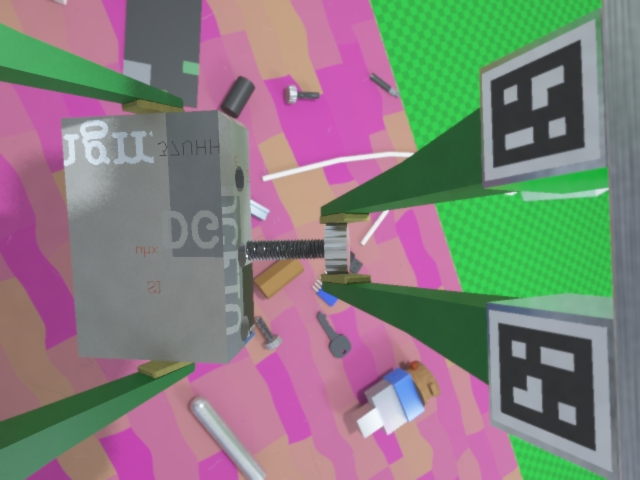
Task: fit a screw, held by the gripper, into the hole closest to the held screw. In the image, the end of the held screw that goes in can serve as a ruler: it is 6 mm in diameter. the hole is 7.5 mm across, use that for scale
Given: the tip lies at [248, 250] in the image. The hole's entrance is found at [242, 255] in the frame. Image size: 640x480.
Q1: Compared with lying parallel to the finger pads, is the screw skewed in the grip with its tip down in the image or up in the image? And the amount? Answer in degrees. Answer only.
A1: 0 degrees

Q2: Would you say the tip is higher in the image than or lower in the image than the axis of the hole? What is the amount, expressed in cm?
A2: 0.1 cm higher

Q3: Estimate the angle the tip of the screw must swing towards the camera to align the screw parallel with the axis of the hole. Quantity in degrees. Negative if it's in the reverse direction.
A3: -1

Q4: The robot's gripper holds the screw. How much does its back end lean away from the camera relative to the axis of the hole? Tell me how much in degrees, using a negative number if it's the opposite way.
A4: 1

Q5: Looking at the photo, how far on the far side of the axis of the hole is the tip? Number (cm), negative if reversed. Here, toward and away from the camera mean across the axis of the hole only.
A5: -0.2

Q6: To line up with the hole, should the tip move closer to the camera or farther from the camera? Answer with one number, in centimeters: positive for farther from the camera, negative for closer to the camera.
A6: 0.2
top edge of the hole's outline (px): [242, 242]
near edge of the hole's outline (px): [237, 255]
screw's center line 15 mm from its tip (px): [299, 249]
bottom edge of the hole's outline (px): [242, 268]
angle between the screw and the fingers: 56 degrees
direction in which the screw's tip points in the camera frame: [-0.99, 0.02, 0.13]
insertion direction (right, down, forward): [-0.99, 0.00, 0.15]
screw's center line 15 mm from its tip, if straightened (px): [299, 250]
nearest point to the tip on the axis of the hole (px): [250, 255]
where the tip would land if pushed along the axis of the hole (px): [239, 250]
